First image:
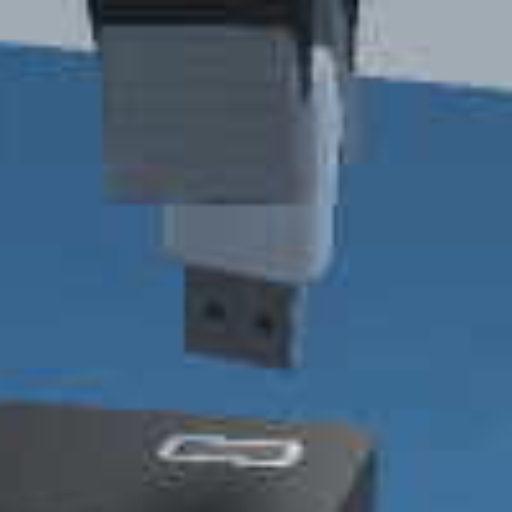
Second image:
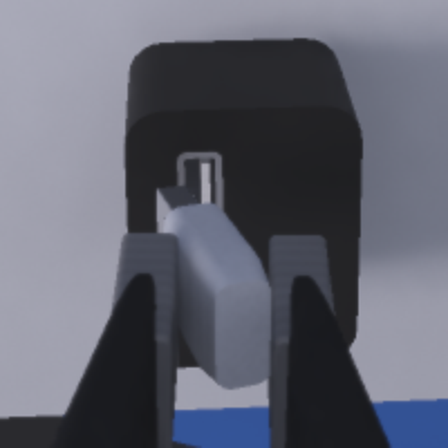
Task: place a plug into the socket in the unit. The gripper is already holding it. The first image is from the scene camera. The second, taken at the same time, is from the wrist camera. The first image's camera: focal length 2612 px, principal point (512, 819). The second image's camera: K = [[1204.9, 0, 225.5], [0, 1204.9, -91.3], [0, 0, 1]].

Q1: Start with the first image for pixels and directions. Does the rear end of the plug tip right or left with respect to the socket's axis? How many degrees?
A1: Right, 4°

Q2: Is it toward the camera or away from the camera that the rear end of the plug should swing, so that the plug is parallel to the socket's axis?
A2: Away

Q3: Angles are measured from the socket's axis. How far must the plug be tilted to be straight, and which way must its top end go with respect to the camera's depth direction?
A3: 16 degrees, top end away from the camera

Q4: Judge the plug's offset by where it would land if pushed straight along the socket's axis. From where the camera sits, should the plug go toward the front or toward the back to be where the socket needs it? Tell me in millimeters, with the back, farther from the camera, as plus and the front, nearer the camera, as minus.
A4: -4 mm

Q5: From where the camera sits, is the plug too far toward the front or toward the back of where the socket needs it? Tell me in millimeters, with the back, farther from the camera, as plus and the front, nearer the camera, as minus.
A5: +4 mm
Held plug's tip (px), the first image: (242, 352)
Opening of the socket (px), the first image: (230, 451)
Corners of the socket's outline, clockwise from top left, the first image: (179, 440), (293, 447), (283, 462), (167, 454)
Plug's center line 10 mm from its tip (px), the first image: (246, 270)
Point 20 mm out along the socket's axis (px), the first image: (224, 264)
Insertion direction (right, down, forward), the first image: [-0.02, 0.89, 0.46]
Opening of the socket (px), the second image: (200, 193)
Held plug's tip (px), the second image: (171, 224)
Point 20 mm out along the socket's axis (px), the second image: (204, 267)
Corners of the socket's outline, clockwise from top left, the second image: (184, 158), (215, 157), (216, 226), (185, 228)
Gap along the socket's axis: 9 mm
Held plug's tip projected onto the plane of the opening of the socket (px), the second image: (171, 191)
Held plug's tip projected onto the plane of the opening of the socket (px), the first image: (244, 437)

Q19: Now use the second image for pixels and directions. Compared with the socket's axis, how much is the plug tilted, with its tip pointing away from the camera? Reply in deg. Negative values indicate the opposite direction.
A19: 8

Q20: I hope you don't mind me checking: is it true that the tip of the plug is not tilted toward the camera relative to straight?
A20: Yes
